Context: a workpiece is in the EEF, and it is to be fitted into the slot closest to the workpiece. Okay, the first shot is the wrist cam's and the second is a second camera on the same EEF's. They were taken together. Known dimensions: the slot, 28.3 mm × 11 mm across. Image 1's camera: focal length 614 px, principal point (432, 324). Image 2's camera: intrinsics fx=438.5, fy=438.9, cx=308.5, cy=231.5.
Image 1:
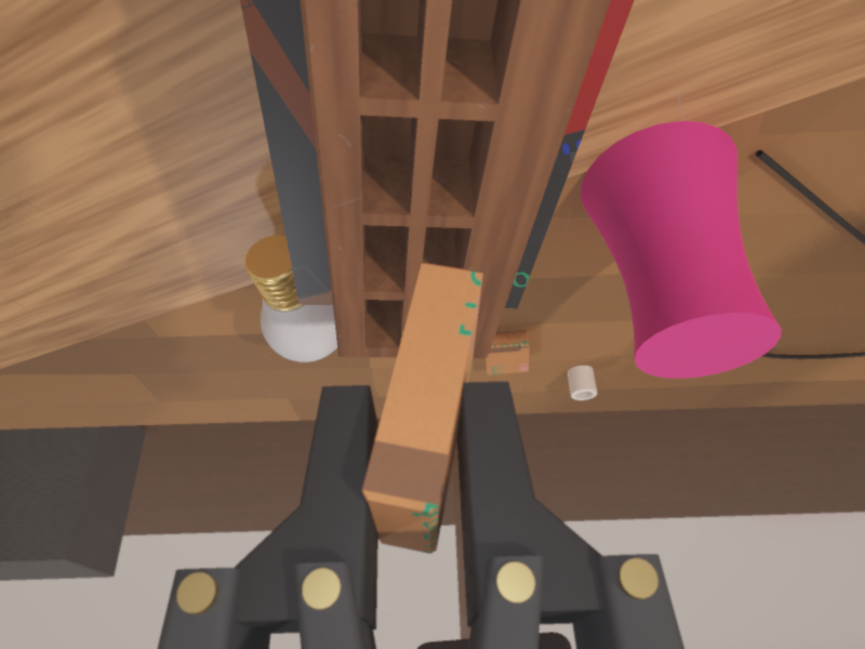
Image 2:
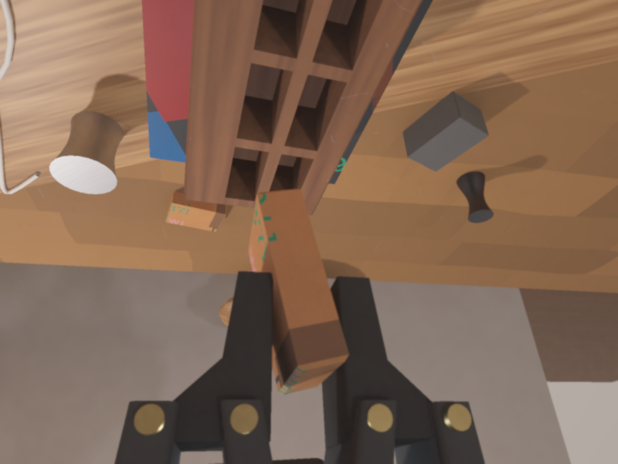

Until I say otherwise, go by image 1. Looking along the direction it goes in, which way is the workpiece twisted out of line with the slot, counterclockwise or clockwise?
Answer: It's twisted 5° counterclockwise out of line.
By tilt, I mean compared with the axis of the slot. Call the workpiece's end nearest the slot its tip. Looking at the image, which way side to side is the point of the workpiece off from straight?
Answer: Right
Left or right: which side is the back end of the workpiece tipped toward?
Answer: Left
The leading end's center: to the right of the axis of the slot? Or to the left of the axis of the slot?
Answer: left
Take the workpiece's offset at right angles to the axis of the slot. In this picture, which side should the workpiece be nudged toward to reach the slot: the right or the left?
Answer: It should be nudged toward the right.
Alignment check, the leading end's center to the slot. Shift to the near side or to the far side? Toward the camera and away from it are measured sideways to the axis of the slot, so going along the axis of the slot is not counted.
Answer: far side
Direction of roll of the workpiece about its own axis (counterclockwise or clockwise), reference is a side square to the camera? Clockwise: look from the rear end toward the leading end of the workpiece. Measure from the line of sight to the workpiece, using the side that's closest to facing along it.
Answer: counterclockwise
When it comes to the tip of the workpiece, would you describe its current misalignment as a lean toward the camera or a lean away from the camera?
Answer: Away
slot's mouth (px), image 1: (458, 172)
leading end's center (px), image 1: (450, 310)
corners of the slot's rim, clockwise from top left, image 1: (438, 118), (494, 121), (474, 217), (427, 215)
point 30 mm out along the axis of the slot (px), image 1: (466, 290)
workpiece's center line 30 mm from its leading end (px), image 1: (415, 470)
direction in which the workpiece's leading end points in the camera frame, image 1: [0.20, -0.83, 0.52]
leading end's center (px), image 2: (271, 219)
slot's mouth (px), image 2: (262, 107)
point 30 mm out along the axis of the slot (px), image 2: (259, 193)
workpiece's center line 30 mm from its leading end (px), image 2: (300, 337)
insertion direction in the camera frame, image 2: [-0.03, -0.86, 0.51]
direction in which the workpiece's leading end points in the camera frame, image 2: [-0.25, -0.86, 0.44]
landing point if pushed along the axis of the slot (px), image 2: (272, 115)
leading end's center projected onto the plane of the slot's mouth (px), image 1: (443, 164)
